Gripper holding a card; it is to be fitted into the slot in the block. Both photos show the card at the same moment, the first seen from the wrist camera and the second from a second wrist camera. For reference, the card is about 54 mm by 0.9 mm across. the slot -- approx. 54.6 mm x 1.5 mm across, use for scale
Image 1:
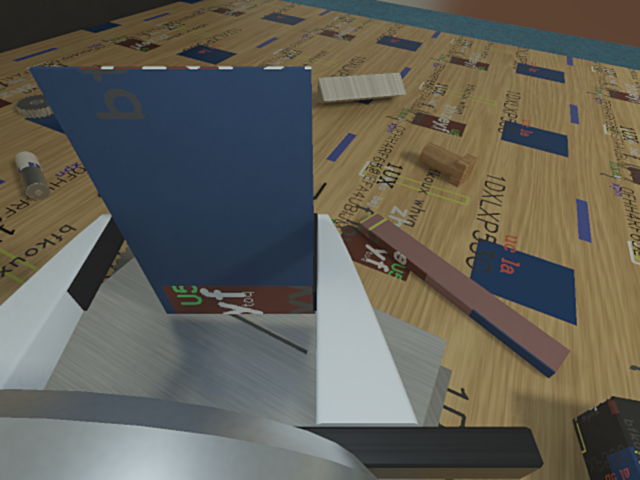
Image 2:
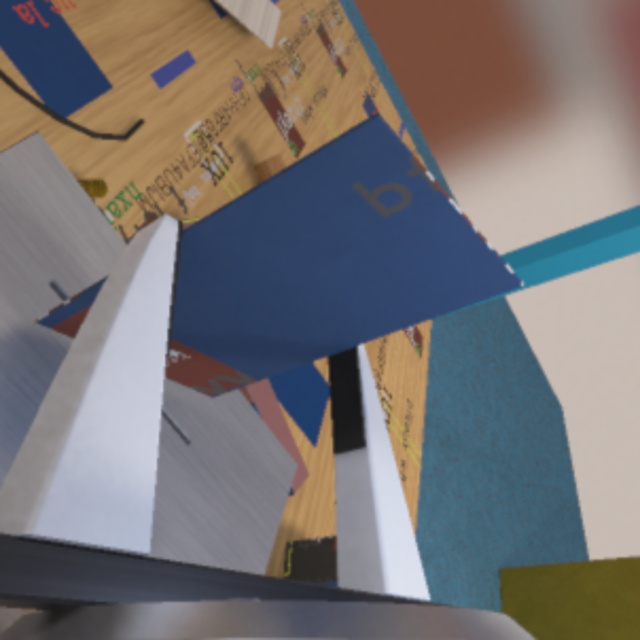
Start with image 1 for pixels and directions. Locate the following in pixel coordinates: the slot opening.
[242, 318]
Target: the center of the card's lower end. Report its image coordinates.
[241, 313]
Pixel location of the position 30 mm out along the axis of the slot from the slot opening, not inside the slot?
[233, 266]
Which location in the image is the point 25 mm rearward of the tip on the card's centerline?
[228, 269]
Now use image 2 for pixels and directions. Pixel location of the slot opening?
[125, 367]
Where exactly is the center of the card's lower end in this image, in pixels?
[134, 363]
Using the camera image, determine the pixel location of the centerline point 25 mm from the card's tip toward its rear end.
[205, 331]
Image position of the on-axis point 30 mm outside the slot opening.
[215, 332]
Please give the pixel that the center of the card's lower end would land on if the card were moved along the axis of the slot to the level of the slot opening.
[125, 367]
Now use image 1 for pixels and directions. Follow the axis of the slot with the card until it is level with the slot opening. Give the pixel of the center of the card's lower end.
[242, 318]
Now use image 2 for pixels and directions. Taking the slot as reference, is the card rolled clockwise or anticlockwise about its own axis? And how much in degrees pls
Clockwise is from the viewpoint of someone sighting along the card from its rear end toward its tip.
Anticlockwise, 27°
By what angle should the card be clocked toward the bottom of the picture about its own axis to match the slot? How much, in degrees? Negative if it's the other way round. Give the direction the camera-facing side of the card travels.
-27
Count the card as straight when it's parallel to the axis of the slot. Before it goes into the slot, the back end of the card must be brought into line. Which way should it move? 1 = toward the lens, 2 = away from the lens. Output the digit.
2
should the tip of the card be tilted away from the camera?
no
